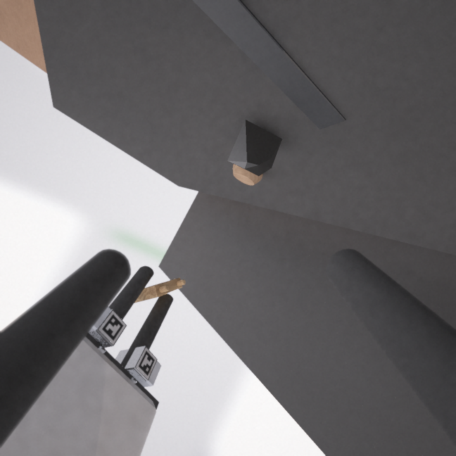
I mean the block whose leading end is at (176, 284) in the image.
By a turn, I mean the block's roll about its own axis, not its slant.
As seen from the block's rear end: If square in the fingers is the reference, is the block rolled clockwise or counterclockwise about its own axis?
Counterclockwise
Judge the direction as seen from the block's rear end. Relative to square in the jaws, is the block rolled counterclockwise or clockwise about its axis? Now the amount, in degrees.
31° counterclockwise
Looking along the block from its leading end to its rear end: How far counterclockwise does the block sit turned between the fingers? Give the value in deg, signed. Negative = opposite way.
-31
